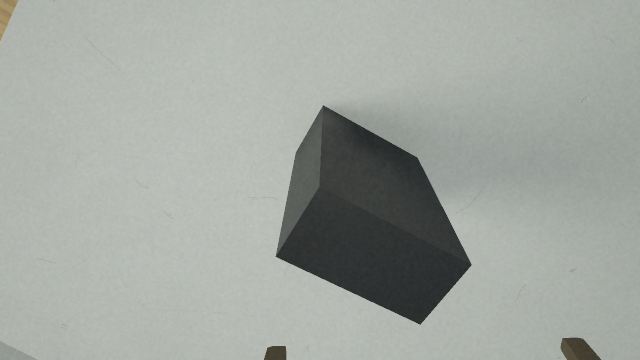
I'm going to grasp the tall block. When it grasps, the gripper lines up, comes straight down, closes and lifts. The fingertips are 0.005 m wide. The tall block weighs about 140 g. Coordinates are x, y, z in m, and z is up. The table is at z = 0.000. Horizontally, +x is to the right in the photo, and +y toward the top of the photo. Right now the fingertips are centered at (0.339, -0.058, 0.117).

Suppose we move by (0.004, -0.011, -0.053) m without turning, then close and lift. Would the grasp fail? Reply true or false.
true

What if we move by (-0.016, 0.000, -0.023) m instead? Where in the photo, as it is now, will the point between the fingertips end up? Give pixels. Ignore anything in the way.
(360, 293)

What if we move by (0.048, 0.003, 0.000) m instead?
(593, 341)

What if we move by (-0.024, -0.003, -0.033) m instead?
(336, 282)

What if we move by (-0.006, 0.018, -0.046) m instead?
(386, 214)

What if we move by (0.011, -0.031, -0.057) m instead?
(413, 300)

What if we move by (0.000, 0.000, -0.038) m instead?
(402, 268)
